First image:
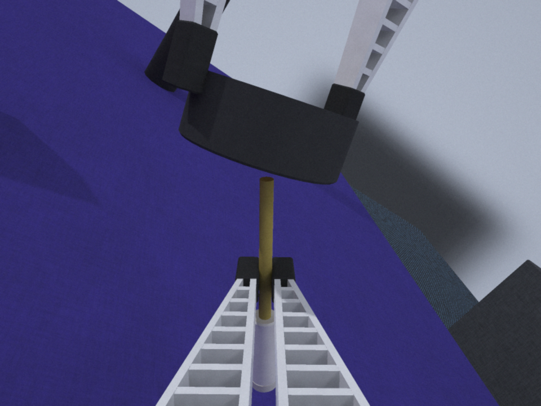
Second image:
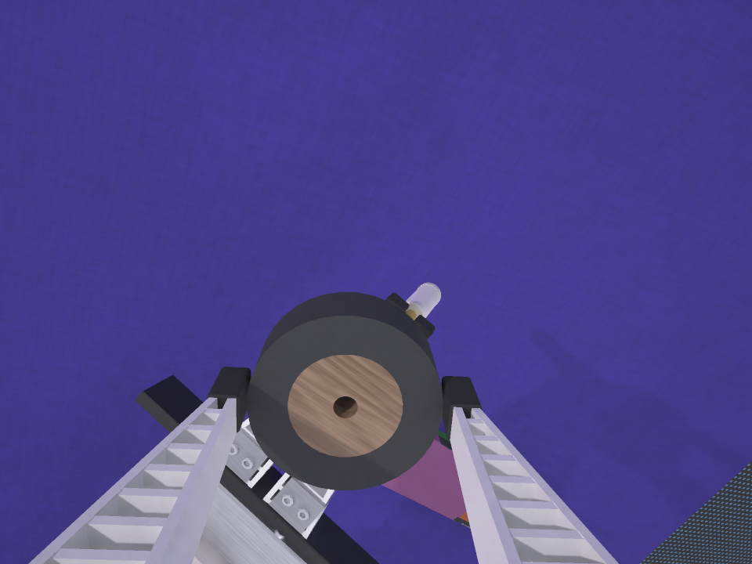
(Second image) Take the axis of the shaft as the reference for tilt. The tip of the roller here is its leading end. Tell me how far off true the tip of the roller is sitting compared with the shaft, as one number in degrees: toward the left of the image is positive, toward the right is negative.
18.9°
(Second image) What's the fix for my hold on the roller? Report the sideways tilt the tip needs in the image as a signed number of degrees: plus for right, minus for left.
18.9°
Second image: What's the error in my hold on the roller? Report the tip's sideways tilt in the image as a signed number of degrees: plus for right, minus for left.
-18.9°
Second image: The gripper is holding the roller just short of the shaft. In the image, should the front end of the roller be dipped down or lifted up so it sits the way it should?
down
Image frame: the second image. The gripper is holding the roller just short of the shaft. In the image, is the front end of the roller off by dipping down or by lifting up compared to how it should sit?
up
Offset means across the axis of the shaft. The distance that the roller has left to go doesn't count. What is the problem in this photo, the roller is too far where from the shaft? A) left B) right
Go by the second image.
A
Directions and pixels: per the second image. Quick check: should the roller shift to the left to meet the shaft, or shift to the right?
It should shift to the right.
